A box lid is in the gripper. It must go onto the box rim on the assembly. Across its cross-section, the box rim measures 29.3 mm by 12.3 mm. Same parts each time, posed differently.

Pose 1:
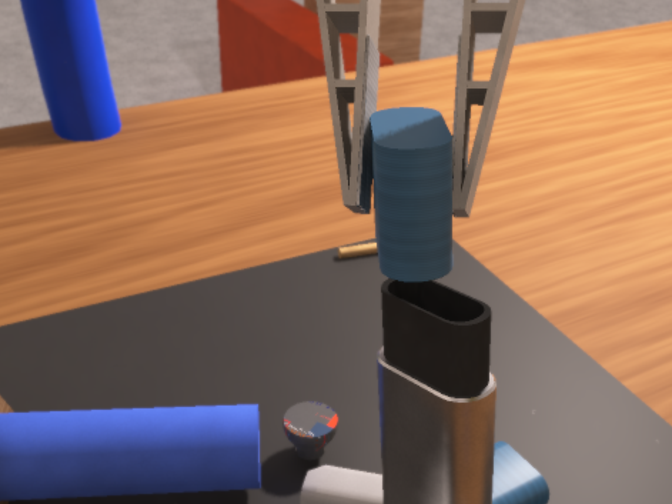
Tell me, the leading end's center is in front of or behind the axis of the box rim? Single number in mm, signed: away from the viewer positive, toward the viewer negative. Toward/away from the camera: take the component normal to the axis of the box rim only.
1.1
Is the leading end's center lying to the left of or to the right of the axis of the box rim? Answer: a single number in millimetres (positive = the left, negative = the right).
4.8

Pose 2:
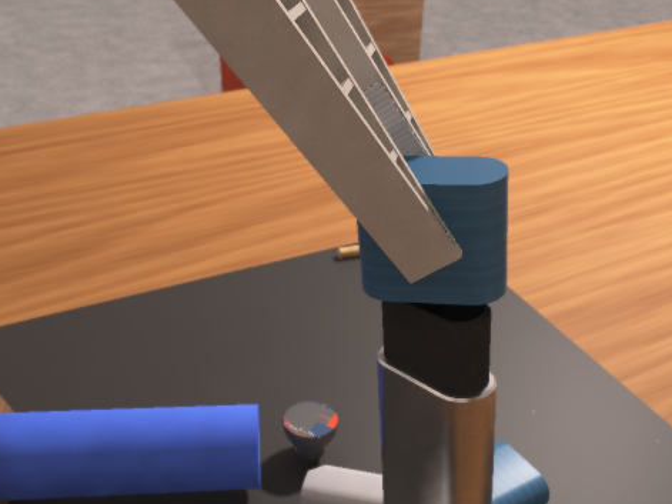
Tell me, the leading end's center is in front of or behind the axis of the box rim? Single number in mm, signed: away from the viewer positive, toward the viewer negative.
0.3
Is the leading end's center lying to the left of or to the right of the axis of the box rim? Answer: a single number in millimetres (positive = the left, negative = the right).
0.1

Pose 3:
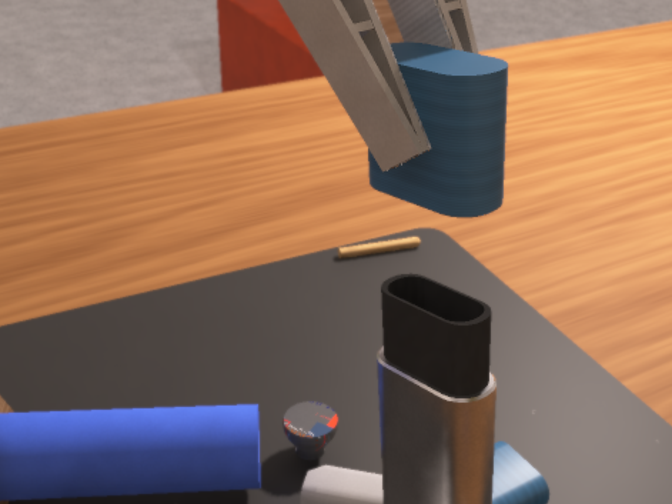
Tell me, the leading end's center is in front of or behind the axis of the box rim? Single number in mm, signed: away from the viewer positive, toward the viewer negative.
0.0
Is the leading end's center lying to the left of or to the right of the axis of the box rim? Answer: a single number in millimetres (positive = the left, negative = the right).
0.0

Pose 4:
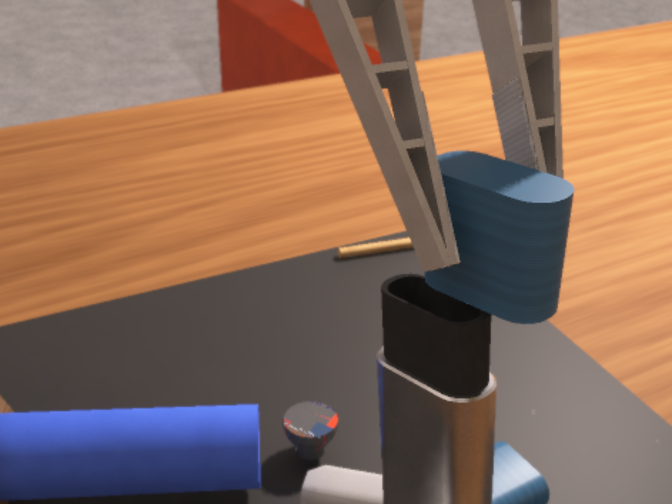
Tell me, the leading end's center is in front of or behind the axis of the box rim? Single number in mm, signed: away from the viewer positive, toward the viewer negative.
-0.2
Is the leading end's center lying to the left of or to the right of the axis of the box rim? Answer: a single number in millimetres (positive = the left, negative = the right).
-12.3

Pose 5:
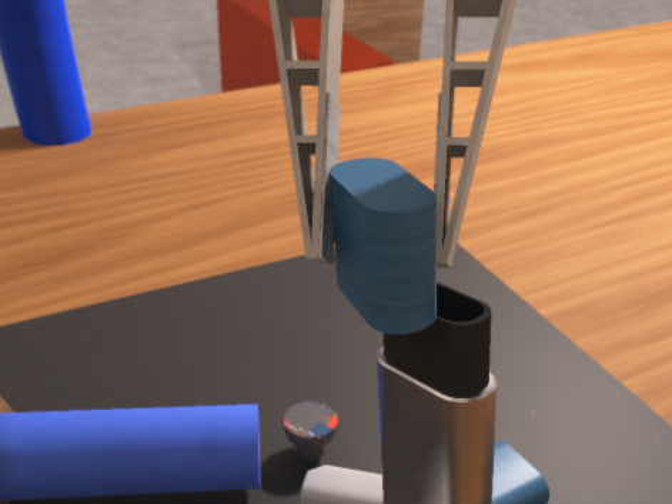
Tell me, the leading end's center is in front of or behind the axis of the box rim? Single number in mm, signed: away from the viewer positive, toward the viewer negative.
-0.5
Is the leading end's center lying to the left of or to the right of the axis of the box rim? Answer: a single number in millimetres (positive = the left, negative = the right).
11.2
